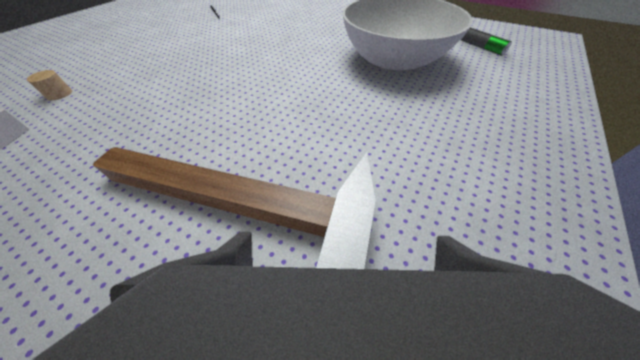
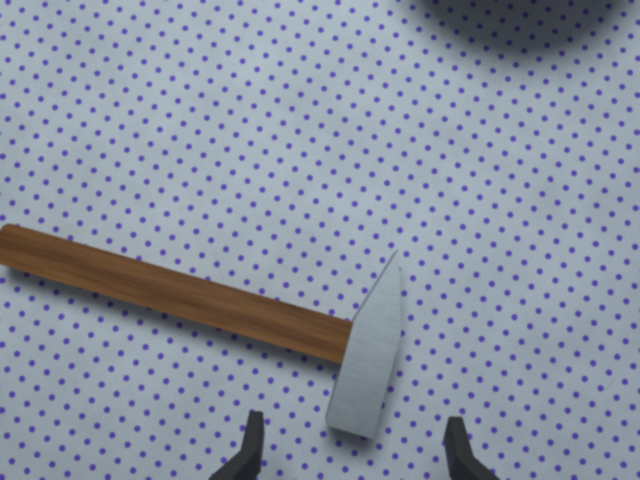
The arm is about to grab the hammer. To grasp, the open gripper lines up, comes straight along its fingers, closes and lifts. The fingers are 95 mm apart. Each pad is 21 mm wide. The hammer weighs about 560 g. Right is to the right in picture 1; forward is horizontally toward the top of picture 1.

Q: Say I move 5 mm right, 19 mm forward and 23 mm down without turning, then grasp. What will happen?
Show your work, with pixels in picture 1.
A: Open fingertips: (273, 235) and (419, 238)
Their height above the table: 27 mm
Way in: clear.
The fingers overlap it by 12 mm from their tips.
Width at the pads: 31 mm
Once gripped, the pads press on it about 20° from head-on.
Weight: about 560 g
Center of mass: (331, 220)
That's more twist than the pads can resist.
Answer: It swings in the fingers, since they grip too far from its center of mass.

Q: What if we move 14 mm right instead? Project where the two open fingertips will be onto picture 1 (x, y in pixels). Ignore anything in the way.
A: (279, 250) and (463, 254)

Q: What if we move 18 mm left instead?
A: (217, 251) and (399, 255)

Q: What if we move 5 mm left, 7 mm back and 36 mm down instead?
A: (257, 282) and (408, 285)
